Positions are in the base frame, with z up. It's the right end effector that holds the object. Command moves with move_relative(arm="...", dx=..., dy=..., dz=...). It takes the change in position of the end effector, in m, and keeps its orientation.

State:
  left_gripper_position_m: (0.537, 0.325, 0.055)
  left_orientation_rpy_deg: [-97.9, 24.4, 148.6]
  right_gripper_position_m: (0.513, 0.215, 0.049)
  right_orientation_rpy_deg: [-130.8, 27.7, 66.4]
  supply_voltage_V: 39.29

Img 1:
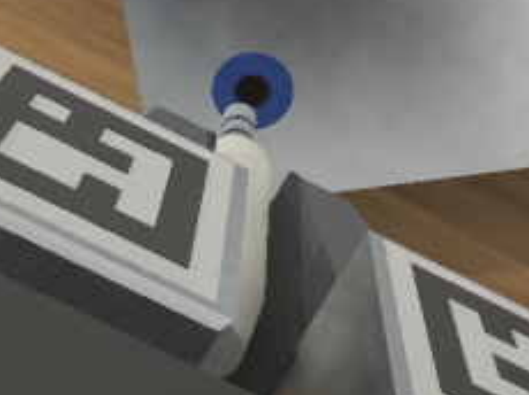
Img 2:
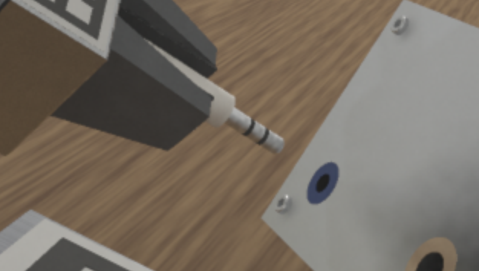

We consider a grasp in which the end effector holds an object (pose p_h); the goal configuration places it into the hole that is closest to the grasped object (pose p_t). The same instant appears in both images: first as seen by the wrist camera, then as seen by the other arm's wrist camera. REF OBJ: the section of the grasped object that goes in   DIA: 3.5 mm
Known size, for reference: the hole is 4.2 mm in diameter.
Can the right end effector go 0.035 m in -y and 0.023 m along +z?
move_relative(arm="right", dx=0.000, dy=-0.035, dz=0.023)
